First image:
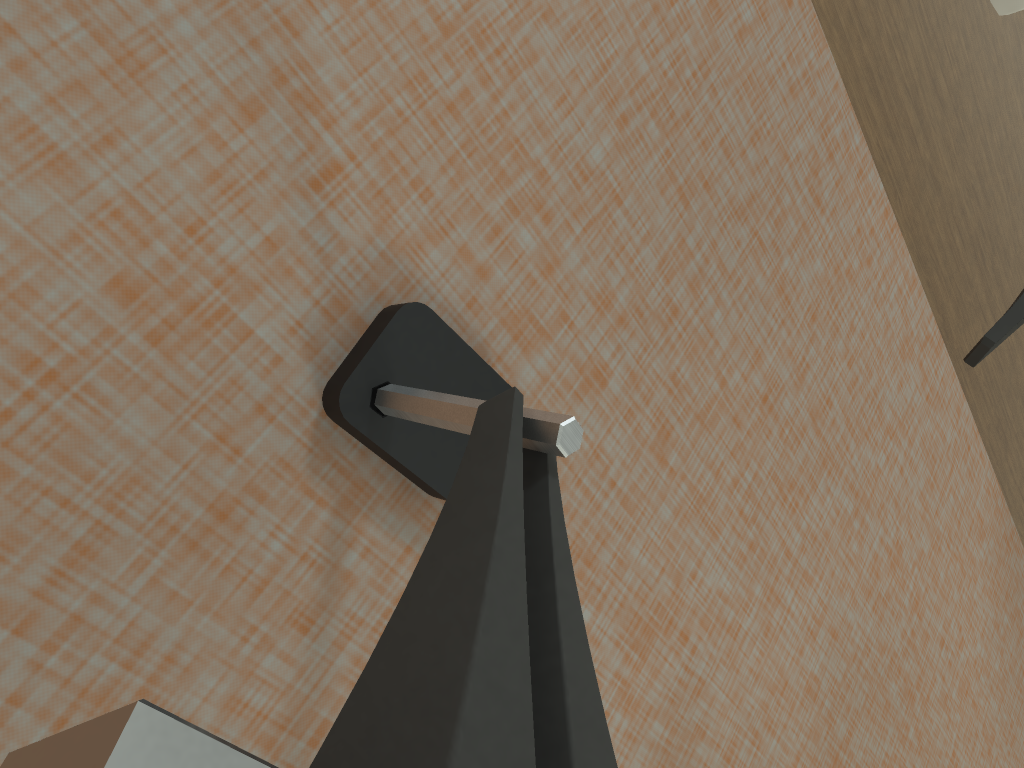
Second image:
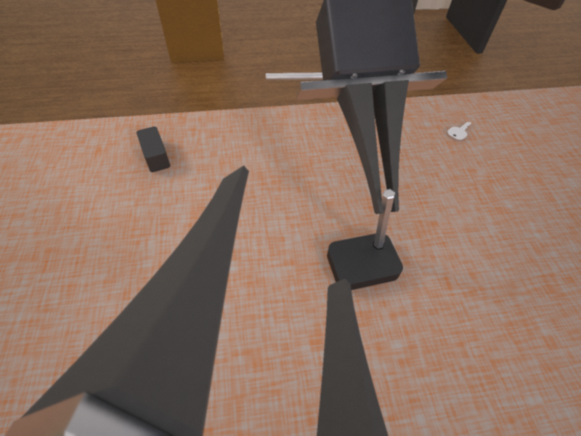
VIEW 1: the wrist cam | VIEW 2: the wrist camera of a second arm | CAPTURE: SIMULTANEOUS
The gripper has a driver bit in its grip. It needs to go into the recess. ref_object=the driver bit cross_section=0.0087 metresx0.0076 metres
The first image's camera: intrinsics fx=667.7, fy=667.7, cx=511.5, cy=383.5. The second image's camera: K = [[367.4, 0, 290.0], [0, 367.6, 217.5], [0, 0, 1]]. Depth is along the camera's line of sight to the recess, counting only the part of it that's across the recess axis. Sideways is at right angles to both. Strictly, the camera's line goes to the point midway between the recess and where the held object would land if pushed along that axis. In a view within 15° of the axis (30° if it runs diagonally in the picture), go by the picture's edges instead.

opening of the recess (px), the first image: (385, 399)
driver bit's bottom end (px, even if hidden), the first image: (386, 398)
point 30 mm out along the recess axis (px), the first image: (441, 404)
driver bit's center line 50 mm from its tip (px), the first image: (507, 424)
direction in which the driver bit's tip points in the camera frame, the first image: [-0.68, -0.10, 0.72]
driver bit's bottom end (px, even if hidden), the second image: (378, 244)
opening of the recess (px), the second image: (378, 244)
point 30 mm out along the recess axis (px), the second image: (386, 224)
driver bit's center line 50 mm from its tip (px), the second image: (385, 209)
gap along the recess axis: 1 mm
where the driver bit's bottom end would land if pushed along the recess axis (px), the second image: (378, 244)
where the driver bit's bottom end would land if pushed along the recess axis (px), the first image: (385, 398)

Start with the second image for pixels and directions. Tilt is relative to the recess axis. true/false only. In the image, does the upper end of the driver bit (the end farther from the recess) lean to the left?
true

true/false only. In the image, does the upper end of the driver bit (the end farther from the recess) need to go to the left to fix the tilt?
false

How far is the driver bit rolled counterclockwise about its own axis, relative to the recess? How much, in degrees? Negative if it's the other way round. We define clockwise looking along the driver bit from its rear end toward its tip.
-4

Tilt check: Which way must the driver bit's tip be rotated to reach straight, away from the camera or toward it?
The tip must be rotated 5° toward the camera.

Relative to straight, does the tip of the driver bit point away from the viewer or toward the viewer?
away

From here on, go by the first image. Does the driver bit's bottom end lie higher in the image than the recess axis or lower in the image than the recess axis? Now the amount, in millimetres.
0 mm

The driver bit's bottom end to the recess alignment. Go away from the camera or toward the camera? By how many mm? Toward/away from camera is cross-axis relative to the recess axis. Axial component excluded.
0 mm

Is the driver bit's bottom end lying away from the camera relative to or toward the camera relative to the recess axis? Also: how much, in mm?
0 mm
